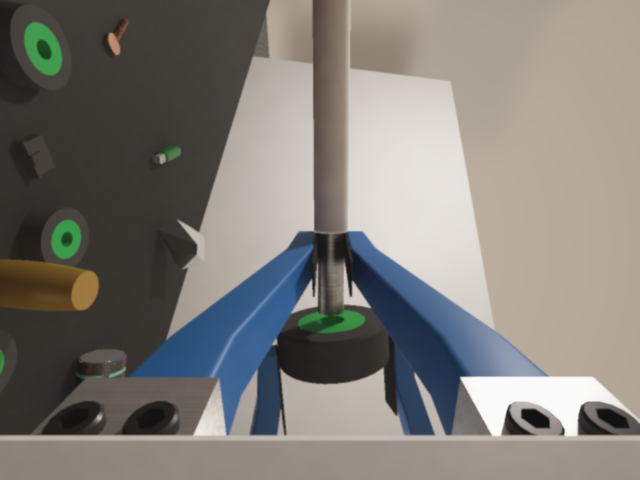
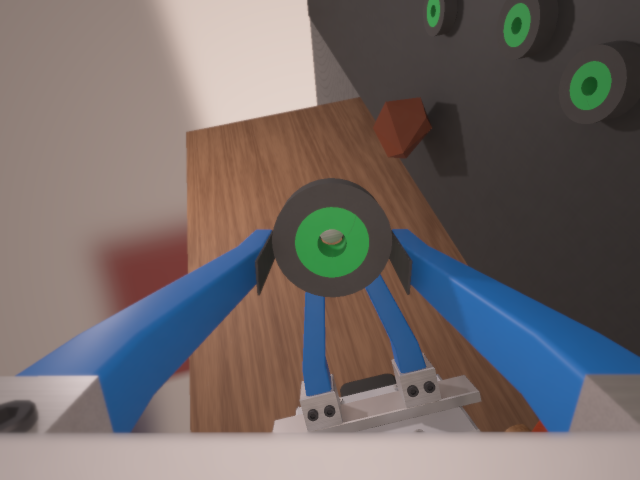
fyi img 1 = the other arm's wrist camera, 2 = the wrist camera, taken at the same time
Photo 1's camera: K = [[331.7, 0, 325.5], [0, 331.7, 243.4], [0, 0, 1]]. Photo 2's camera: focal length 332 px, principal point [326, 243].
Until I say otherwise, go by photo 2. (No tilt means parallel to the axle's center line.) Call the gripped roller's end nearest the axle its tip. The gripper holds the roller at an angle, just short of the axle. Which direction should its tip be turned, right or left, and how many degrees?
Left, 3 degrees
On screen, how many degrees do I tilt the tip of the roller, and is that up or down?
5°, down
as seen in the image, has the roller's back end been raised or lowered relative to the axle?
it's been lowered.
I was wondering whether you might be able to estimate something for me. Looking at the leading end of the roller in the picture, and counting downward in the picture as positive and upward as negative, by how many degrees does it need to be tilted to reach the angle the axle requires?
+5°
